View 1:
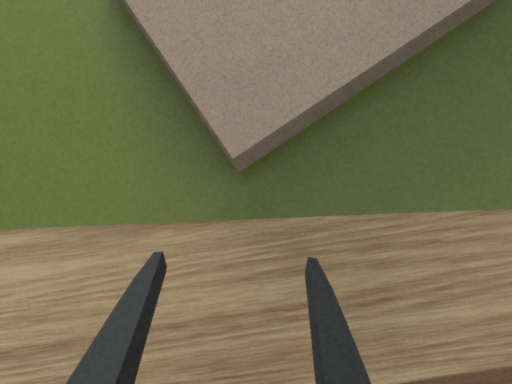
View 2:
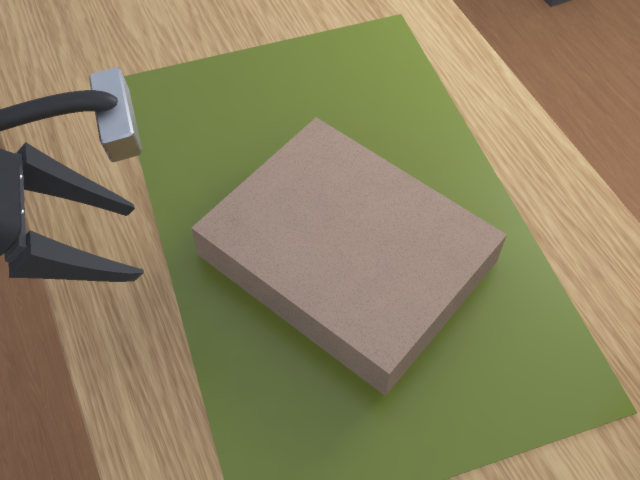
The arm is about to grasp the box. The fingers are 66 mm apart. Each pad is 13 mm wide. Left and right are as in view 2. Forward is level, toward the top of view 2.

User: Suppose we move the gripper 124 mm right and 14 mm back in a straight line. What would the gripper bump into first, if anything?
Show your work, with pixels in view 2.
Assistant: Path of the gripper's tip: (135, 242) to (279, 256)
Height above the table: 43 mm to 43 mm
After 64 mm, a finger hits the box at (202, 218).
Answer: The box
